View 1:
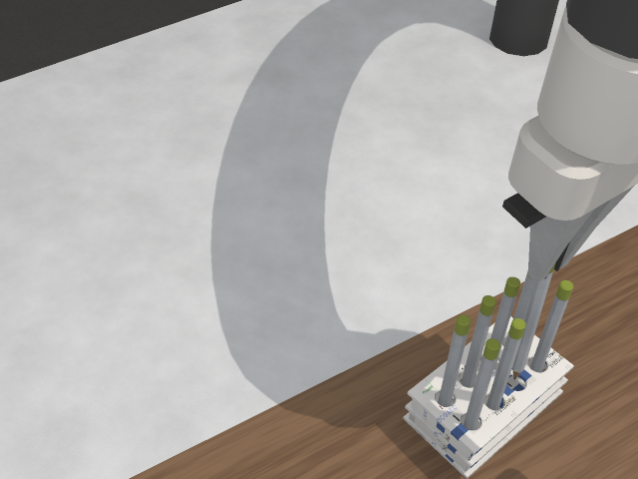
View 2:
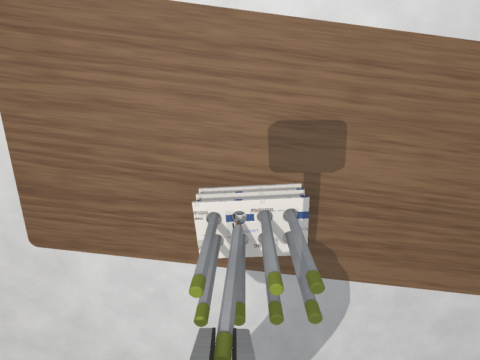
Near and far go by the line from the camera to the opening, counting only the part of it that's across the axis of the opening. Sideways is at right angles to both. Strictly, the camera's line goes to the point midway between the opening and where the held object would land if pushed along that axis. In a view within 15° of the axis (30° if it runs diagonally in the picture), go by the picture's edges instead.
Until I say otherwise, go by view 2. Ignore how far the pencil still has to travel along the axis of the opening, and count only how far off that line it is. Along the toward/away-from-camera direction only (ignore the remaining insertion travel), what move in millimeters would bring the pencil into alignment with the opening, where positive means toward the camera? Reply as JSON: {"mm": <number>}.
{"mm": 2.5}
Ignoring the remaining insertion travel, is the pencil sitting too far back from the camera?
Yes.
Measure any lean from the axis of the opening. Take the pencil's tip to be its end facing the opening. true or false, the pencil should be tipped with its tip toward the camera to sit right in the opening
false
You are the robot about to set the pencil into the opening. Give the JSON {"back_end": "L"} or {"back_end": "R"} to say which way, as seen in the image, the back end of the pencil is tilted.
{"back_end": "L"}
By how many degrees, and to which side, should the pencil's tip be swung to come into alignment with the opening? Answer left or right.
2 degrees, left
